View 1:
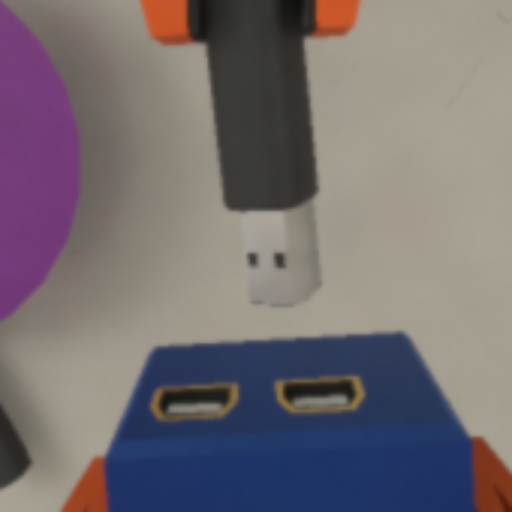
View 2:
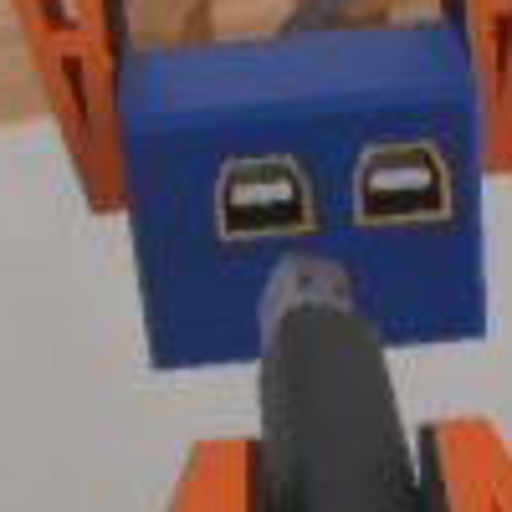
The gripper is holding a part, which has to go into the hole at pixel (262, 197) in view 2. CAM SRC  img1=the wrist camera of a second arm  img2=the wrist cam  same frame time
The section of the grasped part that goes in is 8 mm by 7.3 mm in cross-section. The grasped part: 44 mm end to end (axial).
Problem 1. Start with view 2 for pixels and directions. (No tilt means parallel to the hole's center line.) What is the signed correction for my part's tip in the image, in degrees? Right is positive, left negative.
2°
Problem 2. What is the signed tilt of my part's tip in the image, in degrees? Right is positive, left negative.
-2°
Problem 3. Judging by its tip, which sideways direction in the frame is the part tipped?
Left
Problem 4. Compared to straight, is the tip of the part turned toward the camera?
No
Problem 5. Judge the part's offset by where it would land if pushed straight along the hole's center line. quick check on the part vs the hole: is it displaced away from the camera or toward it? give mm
away from the camera, 4.0 mm
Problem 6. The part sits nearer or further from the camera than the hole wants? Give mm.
Further, 4.0 mm.
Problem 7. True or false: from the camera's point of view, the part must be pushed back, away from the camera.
False
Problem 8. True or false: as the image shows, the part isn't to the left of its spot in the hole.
True
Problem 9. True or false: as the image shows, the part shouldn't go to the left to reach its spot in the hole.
False
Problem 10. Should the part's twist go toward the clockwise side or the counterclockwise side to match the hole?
counterclockwise
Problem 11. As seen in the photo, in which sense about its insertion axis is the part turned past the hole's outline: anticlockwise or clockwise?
clockwise
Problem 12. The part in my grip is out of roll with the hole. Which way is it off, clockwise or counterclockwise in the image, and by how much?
Clockwise, by 23°.
